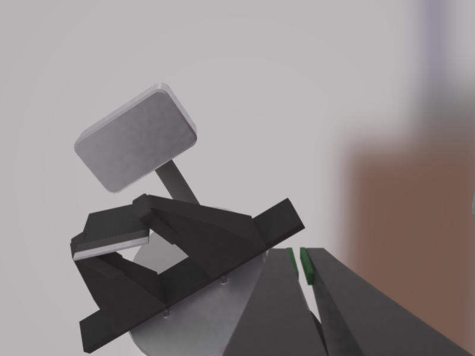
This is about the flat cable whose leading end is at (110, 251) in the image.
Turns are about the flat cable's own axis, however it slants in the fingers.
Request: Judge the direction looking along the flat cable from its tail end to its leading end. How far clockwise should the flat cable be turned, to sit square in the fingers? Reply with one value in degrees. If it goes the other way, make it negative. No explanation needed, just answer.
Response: 21

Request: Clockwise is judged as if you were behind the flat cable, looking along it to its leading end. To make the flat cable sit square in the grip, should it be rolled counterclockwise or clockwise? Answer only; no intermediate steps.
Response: clockwise
